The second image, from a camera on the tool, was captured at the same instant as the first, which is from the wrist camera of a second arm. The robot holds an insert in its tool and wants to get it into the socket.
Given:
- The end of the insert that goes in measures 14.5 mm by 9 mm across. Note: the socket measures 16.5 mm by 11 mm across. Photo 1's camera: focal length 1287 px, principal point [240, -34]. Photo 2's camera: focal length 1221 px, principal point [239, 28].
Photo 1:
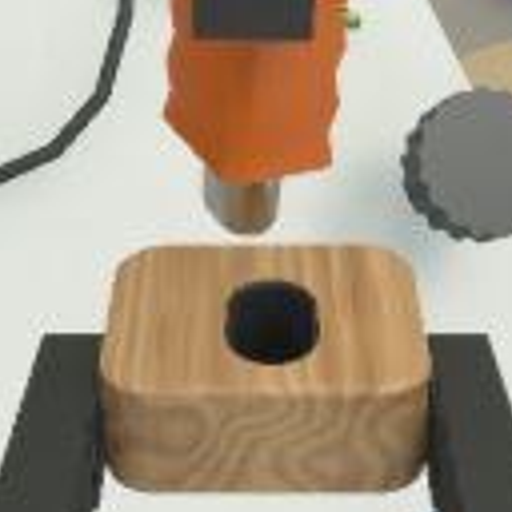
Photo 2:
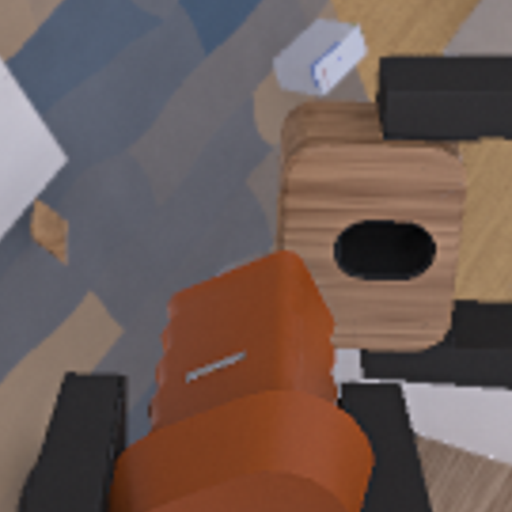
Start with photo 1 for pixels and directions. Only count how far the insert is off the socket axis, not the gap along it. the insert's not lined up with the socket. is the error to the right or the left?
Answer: to the left
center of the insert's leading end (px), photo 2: [253, 276]

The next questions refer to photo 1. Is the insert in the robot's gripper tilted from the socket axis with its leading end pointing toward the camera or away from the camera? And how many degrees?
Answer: 1.7° toward

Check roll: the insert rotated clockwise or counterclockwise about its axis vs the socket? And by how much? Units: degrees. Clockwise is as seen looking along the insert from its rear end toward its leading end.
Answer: 27.7° counterclockwise

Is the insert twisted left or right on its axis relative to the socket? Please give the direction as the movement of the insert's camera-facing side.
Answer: right
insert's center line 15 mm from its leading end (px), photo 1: [246, 124]

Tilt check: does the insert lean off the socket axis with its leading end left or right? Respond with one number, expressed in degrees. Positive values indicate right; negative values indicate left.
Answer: -5.3

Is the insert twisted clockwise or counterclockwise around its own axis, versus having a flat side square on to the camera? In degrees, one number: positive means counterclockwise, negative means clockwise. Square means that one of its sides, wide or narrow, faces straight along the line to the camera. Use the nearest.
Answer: +29.8
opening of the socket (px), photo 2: [384, 251]
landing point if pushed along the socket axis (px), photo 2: [253, 269]

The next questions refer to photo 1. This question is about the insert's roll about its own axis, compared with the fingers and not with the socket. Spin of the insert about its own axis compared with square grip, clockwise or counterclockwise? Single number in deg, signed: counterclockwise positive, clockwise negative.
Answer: +27.7
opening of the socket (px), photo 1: [271, 320]
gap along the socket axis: 1.9 mm
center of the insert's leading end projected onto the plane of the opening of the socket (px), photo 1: [238, 224]
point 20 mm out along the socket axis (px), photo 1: [271, 192]
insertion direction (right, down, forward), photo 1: [0.01, 0.92, 0.38]

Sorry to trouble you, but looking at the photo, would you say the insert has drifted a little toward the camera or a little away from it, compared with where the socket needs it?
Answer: away

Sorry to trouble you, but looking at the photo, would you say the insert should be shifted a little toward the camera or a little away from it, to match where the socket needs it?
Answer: toward
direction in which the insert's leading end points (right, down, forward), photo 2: [0.05, -0.32, 0.95]
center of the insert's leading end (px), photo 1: [238, 213]

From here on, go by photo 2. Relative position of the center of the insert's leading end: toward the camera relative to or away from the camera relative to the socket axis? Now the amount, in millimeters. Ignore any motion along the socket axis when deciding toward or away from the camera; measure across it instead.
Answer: 2.2 mm away
